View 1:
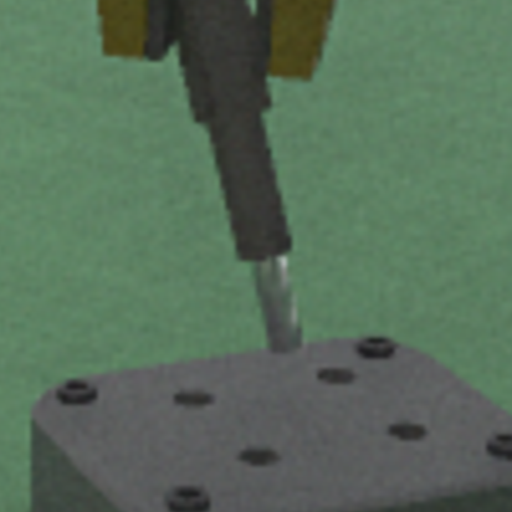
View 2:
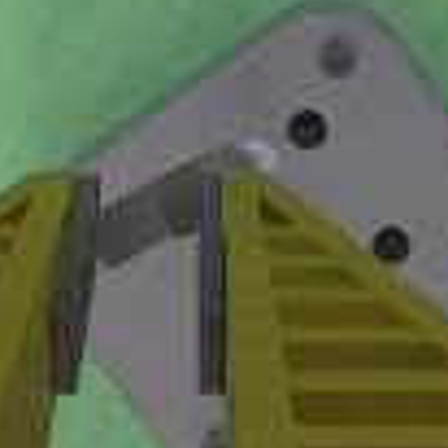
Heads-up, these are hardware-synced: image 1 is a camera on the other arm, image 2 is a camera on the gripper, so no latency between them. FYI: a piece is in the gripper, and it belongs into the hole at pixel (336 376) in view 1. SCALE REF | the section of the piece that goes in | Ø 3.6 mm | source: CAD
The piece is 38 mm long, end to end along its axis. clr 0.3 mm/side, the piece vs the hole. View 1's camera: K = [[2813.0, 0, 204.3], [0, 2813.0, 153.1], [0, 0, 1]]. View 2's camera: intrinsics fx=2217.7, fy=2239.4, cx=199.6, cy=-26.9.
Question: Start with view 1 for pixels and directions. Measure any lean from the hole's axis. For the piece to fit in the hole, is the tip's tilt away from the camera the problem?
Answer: No

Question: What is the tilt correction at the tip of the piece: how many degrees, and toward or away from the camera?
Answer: 7° away from the camera

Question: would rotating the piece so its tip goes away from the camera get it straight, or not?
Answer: yes

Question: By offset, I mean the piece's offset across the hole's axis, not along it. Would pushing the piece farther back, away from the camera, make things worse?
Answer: No

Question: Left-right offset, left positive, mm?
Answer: 5.1 mm

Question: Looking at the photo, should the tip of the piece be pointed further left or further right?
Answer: It should be pointed further left.

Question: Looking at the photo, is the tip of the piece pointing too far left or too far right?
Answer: It's pointing too far right.

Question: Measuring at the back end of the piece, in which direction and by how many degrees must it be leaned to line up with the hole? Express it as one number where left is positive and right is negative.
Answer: -15°
